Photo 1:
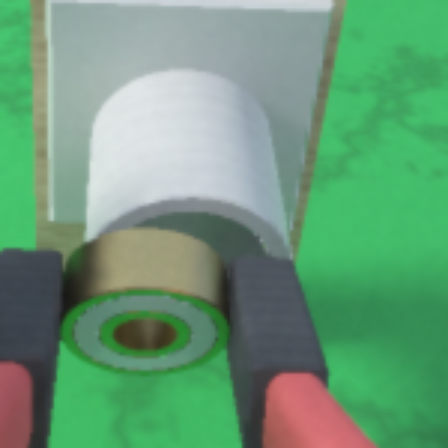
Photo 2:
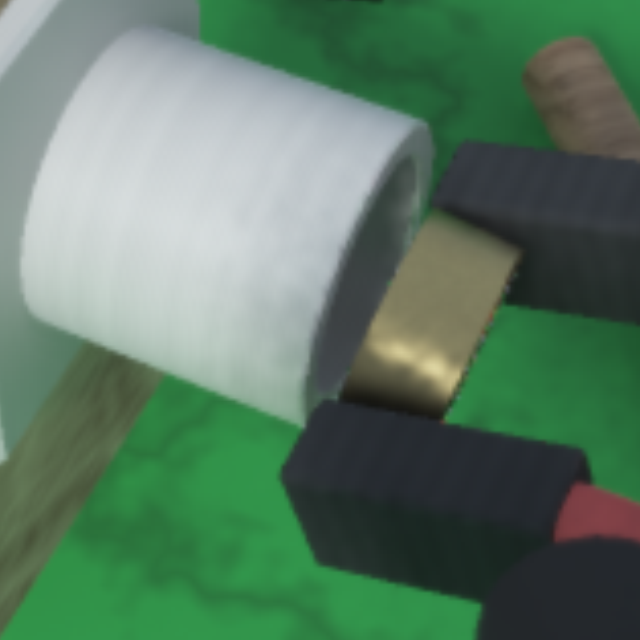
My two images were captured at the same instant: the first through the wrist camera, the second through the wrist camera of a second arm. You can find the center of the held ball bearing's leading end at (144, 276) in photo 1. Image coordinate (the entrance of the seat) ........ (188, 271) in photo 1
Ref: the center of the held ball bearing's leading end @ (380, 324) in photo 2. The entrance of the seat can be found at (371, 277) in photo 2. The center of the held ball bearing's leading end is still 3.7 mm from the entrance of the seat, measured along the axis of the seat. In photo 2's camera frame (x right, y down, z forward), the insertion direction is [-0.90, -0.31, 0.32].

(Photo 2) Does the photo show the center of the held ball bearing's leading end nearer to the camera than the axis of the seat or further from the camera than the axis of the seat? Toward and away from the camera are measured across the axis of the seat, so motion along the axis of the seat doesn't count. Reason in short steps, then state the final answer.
Photo 2: leading end at (380, 324), seat at (371, 277)
Photo 1: leading end at (144, 276), seat at (188, 271)
Let g be the gap along the axis, d the offset away from photo 2's camera, and s the offset downward in photo 2
s ≈ 3.9 mm
In photo 2 it looks 2.3 mm out along the axis: 0.98 g + 0.21 d = 2.3
In photo 1 it looks -6.4 mm across the axis (right is positive): 0.48 d - 0.88 s = -6.4
Solving: g = 3.7 mm, d = -6.2 mm
Answer: nearer

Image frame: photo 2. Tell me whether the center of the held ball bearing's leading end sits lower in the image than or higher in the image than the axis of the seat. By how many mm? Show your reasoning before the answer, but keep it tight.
Leading end at (380, 324), seat at (371, 277)
Gap along the axis ≈ 3.7 mm
Pushed straight in, it lands at (344, 310)
Its miss has a component of 40.7 px toward the bottom of the picture
Scale that way ≈ 10.55 px/mm
Offset = 40.7 / 10.55 = 3.9 mm
Answer: lower, 3.9 mm

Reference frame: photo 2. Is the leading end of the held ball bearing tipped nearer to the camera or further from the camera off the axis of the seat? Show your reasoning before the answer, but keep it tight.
If it were straight, the held ball bearing would be seen about 79° from end-on
It's seen about 86° from end-on
Its tail end leans 86 - 79 = 7° further from the camera, so its leading end points nearer to the camera
Answer: nearer

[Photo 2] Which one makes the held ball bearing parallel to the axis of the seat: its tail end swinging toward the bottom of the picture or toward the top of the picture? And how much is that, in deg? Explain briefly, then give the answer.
Leading end at (380, 324)
10 mm back along its center line: (478, 370)
If it were straight, that would be at (480, 362)
The difference has a component of 9.0 px toward the bottom of the picture
At about 10.86 px/mm, that's 9.0 / 10.86 = 0.8 mm
Its tail end leans asin(0.8 / 10) = 5° that way, so its leading end points toward the top of the picture
Answer: up, 5°

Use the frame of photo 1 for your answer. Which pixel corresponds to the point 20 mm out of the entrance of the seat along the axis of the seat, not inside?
(194, 389)

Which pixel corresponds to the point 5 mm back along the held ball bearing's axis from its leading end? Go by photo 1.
(144, 307)

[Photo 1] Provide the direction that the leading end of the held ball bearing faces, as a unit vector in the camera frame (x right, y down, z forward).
[0.02, -0.66, 0.75]

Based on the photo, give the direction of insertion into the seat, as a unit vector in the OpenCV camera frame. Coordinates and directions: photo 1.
[0.02, -0.54, 0.84]

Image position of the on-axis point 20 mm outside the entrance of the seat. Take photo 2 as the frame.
(565, 349)

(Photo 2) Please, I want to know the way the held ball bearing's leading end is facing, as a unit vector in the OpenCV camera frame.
[-0.89, -0.41, 0.20]

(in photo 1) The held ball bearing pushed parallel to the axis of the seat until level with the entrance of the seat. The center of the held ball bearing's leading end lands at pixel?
(144, 257)
